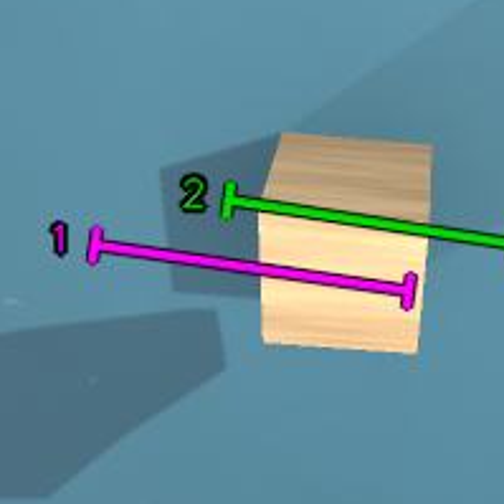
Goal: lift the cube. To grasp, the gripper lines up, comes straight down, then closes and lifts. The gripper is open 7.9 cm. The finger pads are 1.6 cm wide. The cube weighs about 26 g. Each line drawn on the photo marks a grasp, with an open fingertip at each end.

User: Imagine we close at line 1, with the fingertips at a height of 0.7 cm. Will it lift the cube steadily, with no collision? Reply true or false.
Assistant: false
